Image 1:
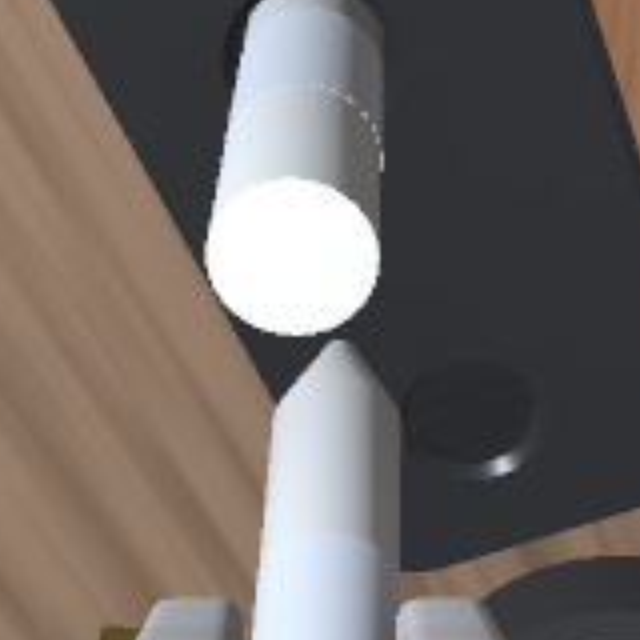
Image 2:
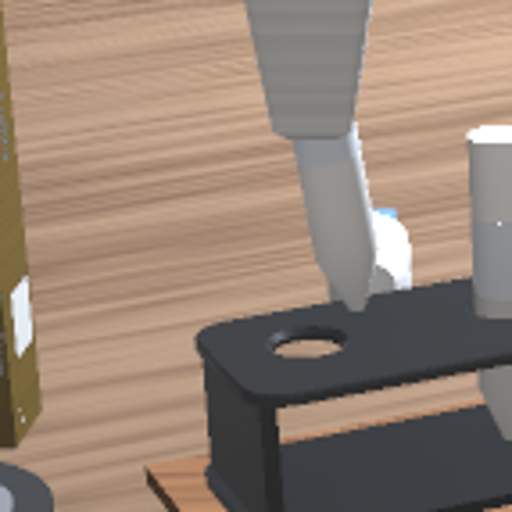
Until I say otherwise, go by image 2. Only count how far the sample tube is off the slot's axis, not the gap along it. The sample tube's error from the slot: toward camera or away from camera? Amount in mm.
Away from camera, 11.9 mm.

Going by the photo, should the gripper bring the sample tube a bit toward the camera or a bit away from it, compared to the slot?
A bit toward the camera, 11.9 mm.

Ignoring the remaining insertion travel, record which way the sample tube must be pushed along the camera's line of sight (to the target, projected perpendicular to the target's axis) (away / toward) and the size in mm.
Toward, 11.9 mm

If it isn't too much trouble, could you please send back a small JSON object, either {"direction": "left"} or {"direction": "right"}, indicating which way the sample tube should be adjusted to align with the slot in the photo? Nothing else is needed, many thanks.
{"direction": "left"}

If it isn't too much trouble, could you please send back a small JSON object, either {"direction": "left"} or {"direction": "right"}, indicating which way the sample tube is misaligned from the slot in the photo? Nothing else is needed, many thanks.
{"direction": "right"}

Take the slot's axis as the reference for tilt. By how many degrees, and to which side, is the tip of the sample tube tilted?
7° to the right

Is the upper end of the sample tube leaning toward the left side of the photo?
Yes

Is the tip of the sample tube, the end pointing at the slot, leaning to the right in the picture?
Yes
